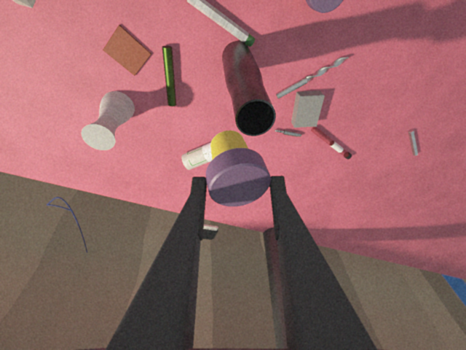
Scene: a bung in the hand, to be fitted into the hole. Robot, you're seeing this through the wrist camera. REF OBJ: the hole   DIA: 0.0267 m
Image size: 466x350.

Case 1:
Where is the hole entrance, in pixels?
(255, 118)
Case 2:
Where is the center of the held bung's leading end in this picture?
(227, 144)
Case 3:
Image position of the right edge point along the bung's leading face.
(243, 139)
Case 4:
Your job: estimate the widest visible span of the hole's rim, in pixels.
38 px
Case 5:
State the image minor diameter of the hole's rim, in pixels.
33 px
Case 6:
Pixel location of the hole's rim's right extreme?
(274, 114)
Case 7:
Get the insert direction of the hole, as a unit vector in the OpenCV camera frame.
[-0.08, -0.67, 0.73]
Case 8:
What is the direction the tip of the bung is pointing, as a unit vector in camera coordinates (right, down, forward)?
[-0.20, -0.71, 0.68]
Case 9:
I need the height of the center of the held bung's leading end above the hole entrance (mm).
16.3 mm
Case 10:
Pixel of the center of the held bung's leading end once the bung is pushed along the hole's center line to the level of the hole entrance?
(226, 131)
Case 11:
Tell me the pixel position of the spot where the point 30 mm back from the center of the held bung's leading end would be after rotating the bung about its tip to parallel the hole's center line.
(230, 174)
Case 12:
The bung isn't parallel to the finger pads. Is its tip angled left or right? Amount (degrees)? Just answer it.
left, 12 degrees
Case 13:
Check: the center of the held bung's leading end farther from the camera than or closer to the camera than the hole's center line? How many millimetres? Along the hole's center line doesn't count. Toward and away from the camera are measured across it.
farther, 5.2 mm
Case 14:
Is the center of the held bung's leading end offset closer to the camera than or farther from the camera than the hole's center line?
farther
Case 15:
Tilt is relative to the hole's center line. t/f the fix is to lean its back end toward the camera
true
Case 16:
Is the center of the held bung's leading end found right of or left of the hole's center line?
left
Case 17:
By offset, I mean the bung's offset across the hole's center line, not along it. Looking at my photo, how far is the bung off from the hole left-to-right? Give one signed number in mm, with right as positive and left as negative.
-22.8 mm
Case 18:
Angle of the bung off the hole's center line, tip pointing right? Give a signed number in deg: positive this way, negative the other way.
-6
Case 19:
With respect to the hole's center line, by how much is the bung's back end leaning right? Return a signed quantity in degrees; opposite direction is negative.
6
